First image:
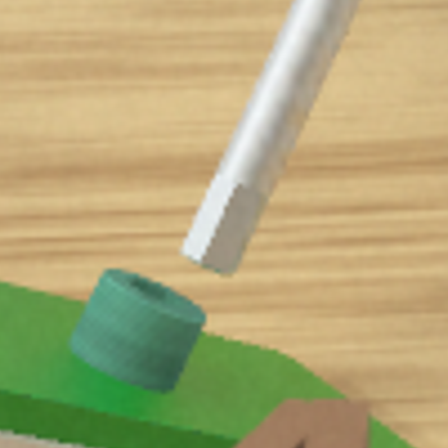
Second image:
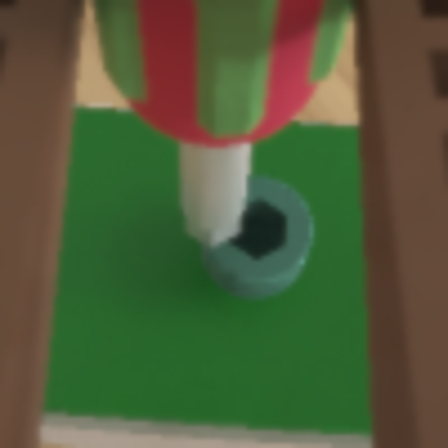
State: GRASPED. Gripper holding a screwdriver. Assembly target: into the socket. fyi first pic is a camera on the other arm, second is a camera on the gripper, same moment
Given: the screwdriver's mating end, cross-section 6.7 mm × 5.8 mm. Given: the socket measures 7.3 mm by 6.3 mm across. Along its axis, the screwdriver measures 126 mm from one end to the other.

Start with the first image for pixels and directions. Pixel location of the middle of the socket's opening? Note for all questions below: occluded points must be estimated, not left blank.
(156, 292)
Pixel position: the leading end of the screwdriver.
(206, 265)
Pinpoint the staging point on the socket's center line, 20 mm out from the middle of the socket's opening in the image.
(234, 127)
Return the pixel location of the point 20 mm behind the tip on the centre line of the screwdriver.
(282, 100)
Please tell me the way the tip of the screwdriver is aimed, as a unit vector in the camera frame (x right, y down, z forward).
[-0.42, 0.90, 0.08]
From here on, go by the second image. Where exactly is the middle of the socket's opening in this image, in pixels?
(258, 228)
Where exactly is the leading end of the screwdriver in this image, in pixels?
(212, 218)
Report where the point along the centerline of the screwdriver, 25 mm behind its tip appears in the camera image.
(213, 170)
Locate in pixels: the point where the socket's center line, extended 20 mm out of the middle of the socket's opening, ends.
(269, 184)
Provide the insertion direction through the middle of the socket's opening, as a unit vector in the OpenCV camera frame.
[-0.03, 0.44, 0.90]
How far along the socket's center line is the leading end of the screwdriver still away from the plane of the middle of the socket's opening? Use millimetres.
4.3 mm
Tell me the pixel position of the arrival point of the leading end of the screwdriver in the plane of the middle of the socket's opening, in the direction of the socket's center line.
(211, 227)
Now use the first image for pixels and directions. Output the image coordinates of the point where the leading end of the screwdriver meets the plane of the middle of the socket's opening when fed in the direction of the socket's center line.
(189, 301)
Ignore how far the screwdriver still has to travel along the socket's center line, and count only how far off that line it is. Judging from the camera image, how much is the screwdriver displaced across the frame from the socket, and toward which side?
3.7 mm toward the right
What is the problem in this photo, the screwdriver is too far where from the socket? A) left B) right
B
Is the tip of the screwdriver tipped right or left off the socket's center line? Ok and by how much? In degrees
1° right
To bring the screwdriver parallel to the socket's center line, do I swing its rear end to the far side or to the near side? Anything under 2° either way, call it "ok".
Near side
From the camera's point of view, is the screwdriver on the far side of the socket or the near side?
The far side
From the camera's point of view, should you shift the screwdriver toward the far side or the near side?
The near side
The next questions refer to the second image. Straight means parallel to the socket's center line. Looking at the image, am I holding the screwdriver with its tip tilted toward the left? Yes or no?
No
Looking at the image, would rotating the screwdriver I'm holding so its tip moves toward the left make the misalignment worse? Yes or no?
No
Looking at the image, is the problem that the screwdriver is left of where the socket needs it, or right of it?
It's left of it.
